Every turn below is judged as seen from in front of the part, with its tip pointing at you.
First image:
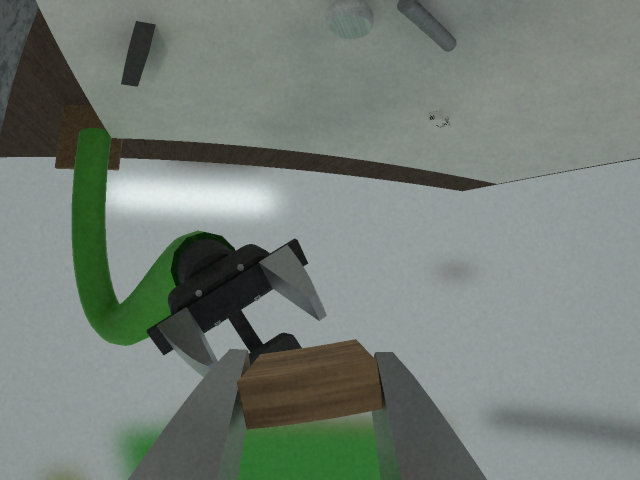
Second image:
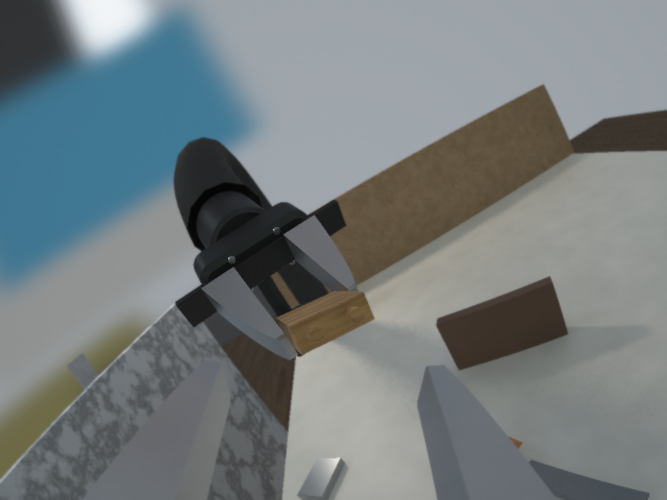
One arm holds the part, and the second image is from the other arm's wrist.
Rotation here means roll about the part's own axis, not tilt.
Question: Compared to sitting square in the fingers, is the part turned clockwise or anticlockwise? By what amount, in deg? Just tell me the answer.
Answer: Clockwise, 11°

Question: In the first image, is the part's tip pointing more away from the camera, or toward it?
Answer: Away

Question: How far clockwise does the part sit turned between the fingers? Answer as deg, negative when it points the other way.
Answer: +11
